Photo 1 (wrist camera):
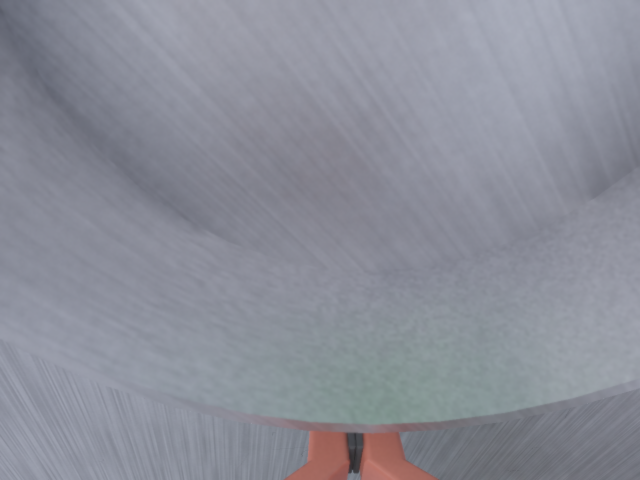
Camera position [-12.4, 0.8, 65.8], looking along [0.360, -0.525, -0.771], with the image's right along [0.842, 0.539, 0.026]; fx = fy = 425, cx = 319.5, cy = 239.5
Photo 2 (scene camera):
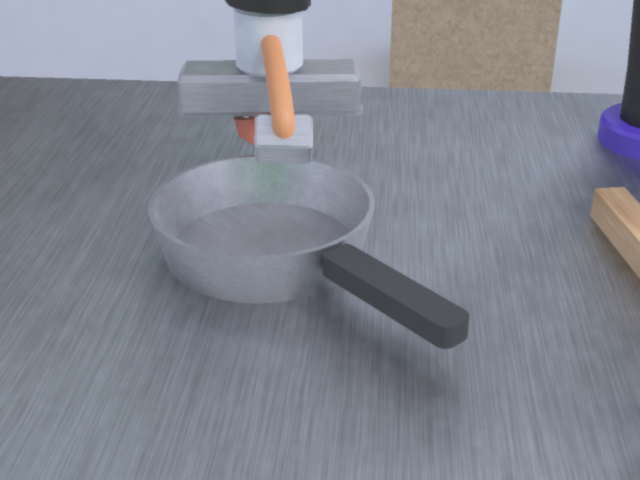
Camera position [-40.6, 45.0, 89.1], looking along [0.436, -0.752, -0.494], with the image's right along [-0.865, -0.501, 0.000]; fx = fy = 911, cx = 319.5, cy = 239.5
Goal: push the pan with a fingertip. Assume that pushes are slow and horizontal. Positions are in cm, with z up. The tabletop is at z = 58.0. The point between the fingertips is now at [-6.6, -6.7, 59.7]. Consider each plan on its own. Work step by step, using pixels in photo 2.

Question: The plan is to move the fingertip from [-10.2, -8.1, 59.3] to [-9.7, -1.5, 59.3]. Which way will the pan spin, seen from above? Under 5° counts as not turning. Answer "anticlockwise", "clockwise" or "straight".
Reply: Center of mass: [270, 238]
Path: [323, 181] to [270, 216]
Looking along the push, its line passes 1.8 cm right of the center of mass.
Pushing on the right turns it counterclockwise.
Answer: anticlockwise

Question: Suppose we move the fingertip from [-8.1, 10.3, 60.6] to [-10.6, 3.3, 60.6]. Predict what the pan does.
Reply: Center of mass: [270, 238]
Path: [139, 270] to [241, 231]
The line of the push goes through the center of mass.
That leaves almost no lever to turn it.
Answer: It slides along with almost no turn.
